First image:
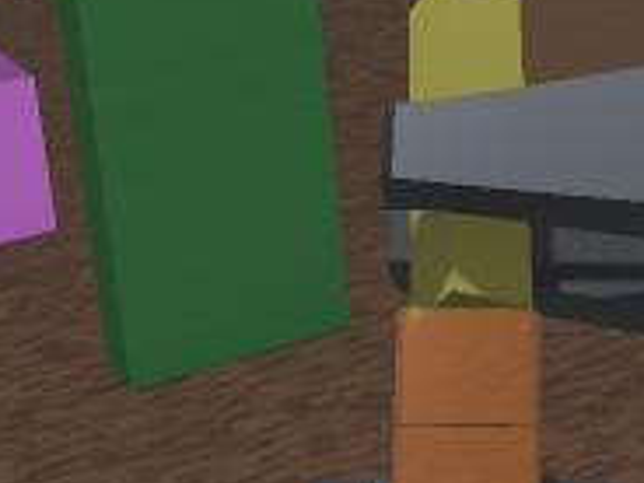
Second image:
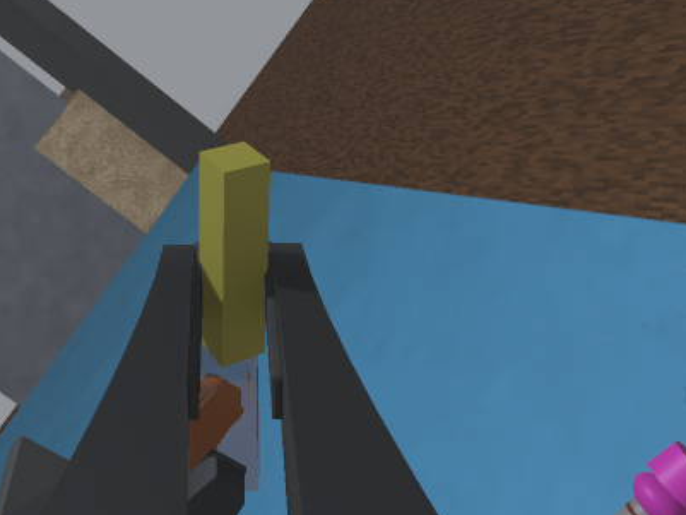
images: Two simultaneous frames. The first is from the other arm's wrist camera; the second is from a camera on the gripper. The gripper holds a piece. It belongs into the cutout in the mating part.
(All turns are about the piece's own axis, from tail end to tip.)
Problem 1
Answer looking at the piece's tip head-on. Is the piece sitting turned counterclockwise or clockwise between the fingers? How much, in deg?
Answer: 29 degrees clockwise

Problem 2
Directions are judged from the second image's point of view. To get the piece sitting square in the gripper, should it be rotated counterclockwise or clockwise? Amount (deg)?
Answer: 29 degrees clockwise
